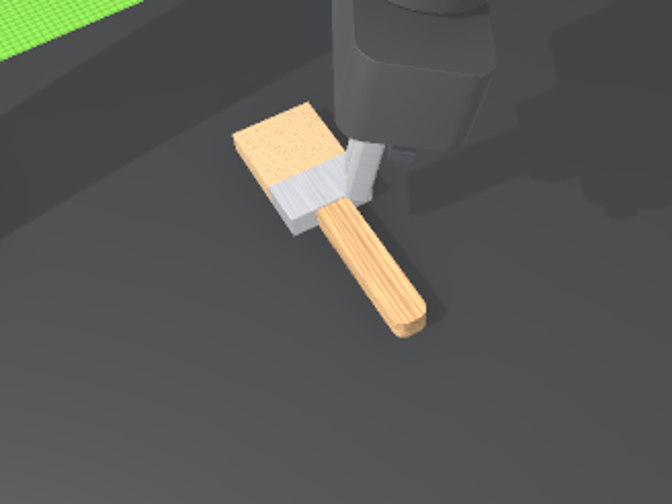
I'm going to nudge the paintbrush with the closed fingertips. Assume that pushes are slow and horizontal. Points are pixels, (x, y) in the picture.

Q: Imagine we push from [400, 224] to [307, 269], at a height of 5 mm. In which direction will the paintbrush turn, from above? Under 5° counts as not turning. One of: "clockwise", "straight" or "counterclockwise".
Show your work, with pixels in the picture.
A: In the picture, it goes mostly left.
The center of mass is at [325, 200].
The push's line passes below the center of mass.
Pushing left, below the center of mass, turns it clockwise.
Answer: clockwise
